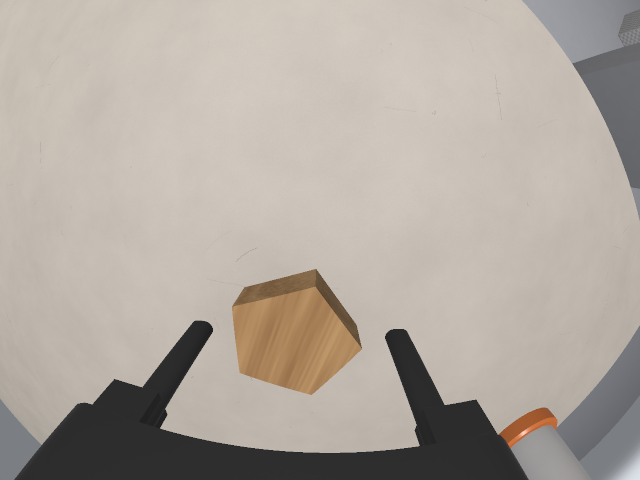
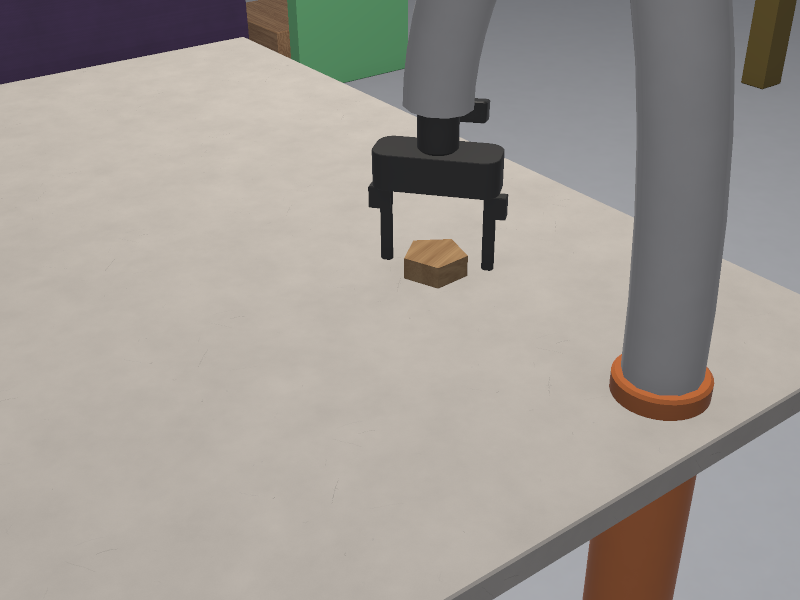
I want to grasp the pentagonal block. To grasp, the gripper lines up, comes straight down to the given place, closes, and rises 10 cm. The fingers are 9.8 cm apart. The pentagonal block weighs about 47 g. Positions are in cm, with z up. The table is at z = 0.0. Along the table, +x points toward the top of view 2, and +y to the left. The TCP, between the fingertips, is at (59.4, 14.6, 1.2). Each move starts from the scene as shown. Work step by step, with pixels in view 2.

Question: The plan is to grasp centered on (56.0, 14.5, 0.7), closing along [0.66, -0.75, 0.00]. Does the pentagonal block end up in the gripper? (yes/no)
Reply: Open fingertips: (403, 298) and (471, 267)
Their height above the table: 0.7 cm
Way in: clear.
The fingers overlap it by 1.8 cm from their tips.
They only catch its edge, so the first finger pushes it aside.
Answer: no

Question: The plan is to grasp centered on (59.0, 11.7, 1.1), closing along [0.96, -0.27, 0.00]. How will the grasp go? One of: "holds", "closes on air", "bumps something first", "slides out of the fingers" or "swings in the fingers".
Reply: Open fingertips: (453, 288) and (472, 245)
Their height above the table: 1.1 cm
Way in: clear.
The fingers overlap it by 1.4 cm from their tips.
They meet a corner or a slope.
That's too steep for friction to hold.
Answer: slides out of the fingers

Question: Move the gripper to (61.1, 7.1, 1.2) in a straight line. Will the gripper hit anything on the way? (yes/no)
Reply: Path of the gripper's tip: (436, 263) to (503, 255)
Height above the table: 1.2 cm to 1.2 cm
After 2.1 cm, a finger hits the pentagonal block at (411, 255).
Answer: yes

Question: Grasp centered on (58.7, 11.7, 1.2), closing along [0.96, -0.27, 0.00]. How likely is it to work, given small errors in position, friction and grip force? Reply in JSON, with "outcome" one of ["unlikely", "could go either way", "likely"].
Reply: Open fingertips: (453, 287) and (472, 245)
Their height above the table: 1.2 cm
Way in: clear.
The fingers overlap it by 1.3 cm from their tips.
They only catch its edge, so the first finger pushes it aside.
Answer: {"outcome": "unlikely"}

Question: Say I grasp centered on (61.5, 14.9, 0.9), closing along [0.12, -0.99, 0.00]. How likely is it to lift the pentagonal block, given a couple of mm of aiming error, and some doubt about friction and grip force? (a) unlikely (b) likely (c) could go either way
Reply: Open fingertips: (389, 259) and (476, 253)
Their height above the table: 0.9 cm
Way in: clear.
The fingers overlap it by 1.6 cm from their tips.
They meet a corner or a slope.
That's too steep for friction to hold.
Answer: a

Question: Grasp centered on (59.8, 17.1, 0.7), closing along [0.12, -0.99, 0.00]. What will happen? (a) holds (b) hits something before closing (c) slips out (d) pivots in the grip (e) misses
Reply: Open fingertips: (369, 268) and (457, 262)
Their height above the table: 0.7 cm
Way in: a finger hits the pentagonal block at (458, 247).
Answer: b

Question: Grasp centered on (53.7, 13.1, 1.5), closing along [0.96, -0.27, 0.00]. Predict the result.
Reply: Open fingertips: (441, 310) and (462, 264)
Their height above the table: 1.5 cm
Way in: a finger hits the pentagonal block at (462, 251).
Answer: A finger hits the pentagonal block on the way in.
